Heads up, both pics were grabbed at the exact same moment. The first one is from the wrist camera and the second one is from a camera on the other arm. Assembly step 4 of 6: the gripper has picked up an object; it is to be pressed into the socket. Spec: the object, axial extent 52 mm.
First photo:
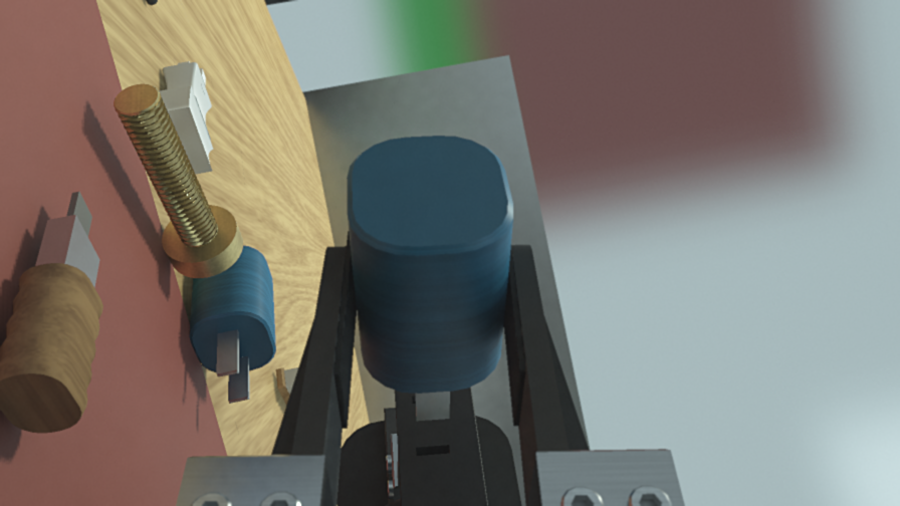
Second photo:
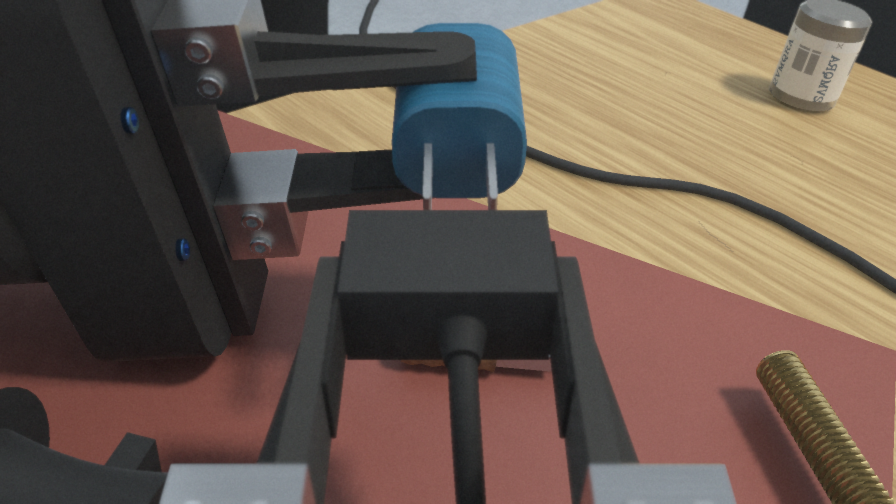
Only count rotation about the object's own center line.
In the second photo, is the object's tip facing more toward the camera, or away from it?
toward
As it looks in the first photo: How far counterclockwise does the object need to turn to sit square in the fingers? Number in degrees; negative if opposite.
-4
